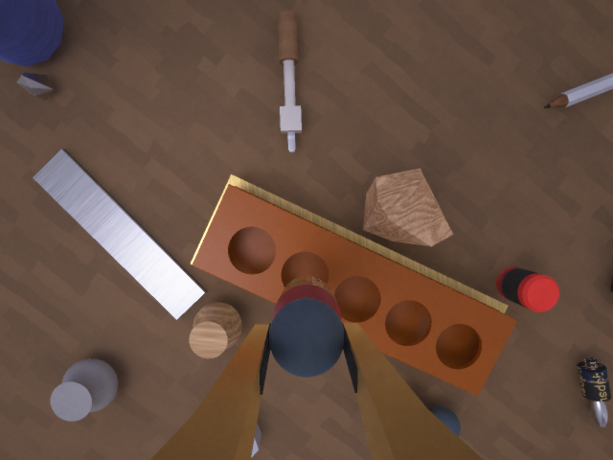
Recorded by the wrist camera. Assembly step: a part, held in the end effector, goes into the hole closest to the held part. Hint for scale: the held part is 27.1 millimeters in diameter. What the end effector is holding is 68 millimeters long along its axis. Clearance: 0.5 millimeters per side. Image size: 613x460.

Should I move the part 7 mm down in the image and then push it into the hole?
Not yet. That move goes the wrong way. Tilt the part's back end 6° down in the image, pivoting on its leading end. Move the part 7 mm up in the image. Then push it straight in.
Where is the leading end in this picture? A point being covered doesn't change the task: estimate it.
x=307, y=304
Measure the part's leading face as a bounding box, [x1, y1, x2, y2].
[280, 277, 334, 331]
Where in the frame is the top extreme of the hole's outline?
x=304, y=251
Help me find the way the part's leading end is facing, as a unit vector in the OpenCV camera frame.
[0.00, 0.03, 1.00]
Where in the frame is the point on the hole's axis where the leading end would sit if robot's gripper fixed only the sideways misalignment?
x=306, y=290
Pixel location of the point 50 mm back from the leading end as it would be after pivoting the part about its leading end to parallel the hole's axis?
x=310, y=345
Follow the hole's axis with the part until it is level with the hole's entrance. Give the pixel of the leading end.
x=305, y=286
